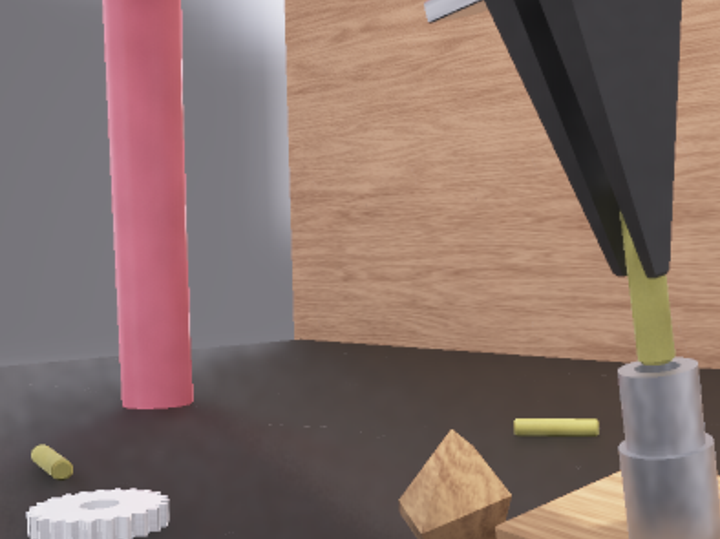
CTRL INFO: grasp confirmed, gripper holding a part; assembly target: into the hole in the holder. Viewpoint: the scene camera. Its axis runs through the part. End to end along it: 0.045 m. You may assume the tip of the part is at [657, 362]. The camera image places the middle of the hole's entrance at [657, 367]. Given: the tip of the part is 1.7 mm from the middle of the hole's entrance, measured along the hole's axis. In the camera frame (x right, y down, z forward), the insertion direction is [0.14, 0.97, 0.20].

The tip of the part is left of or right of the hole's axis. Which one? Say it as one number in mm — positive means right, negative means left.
0
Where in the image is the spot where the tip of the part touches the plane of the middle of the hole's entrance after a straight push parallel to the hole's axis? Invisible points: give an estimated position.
[657, 368]
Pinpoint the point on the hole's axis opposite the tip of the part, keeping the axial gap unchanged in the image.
[656, 360]
